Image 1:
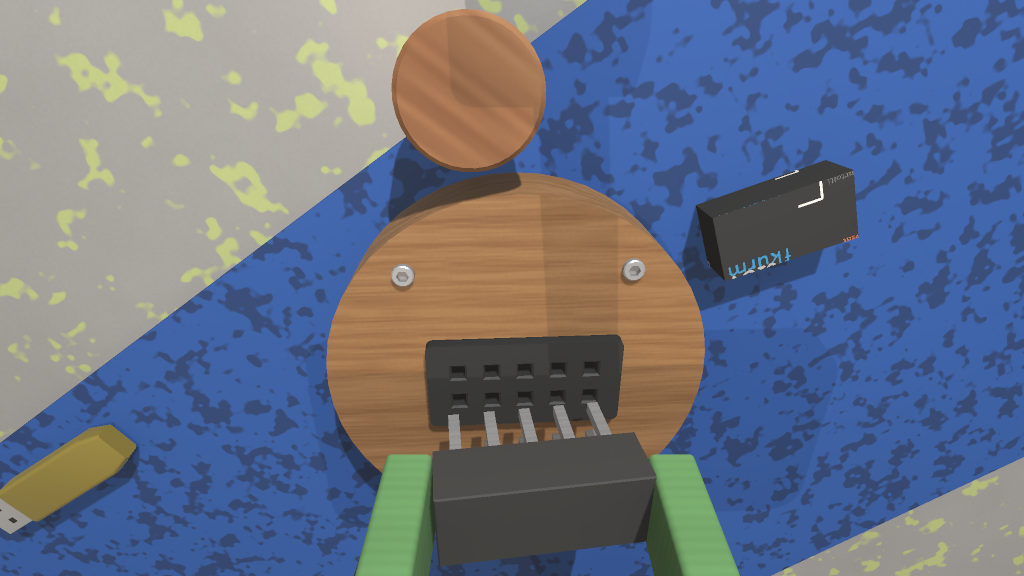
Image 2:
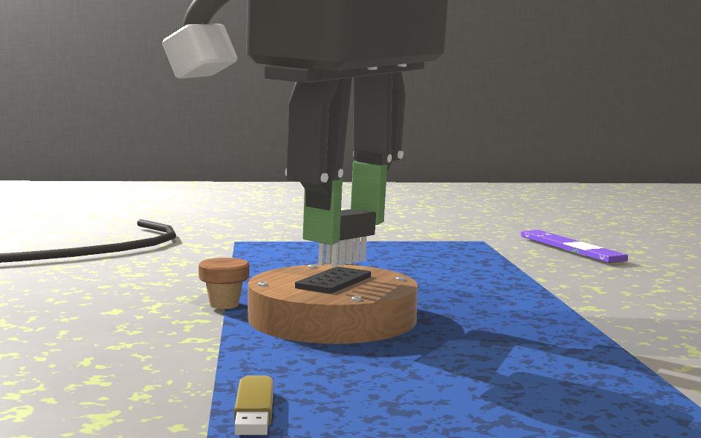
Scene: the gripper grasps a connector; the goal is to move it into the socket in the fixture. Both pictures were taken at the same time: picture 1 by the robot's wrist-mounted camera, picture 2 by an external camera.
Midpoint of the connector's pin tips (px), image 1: [523, 426]
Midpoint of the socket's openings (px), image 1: [525, 385]
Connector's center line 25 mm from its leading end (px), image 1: [544, 511]
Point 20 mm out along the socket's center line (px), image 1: [532, 441]
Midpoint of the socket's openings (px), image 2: [334, 276]
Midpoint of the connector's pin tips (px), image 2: [342, 262]
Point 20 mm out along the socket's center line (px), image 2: [334, 240]
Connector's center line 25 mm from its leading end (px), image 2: [344, 217]
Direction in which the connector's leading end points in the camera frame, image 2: [-0.06, 0.99, 0.10]
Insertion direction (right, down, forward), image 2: [-0.02, 0.99, 0.17]
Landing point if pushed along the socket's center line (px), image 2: [342, 278]
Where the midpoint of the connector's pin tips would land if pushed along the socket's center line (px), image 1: [521, 403]
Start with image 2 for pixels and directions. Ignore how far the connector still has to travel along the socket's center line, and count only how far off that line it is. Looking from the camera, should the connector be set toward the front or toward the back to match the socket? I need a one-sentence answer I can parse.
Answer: It should be set toward the back.
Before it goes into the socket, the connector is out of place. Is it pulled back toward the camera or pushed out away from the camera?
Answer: Pulled back
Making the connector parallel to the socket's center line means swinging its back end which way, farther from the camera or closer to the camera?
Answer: Closer
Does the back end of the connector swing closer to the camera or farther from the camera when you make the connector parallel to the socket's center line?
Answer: Closer
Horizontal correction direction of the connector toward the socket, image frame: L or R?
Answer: L
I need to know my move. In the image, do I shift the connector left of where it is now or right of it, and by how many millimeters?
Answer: Left of it, 4 mm
